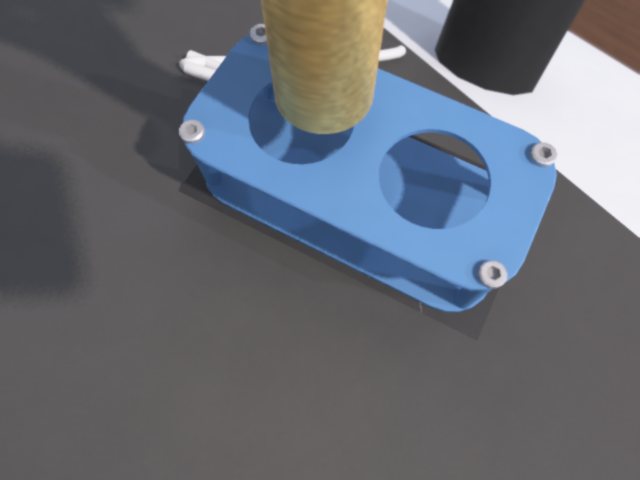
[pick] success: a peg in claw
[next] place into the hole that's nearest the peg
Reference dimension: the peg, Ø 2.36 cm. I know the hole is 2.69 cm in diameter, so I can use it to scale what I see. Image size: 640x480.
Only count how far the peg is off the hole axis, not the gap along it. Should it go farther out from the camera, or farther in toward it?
Farther in toward the camera, 1.2 mm.

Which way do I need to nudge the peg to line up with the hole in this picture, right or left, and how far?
Left, 5.7 mm

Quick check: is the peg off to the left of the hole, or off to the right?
It's off to the right.

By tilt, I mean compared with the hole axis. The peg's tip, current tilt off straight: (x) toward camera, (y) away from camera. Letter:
x

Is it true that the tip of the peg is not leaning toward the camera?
No

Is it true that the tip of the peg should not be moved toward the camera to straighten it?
Yes
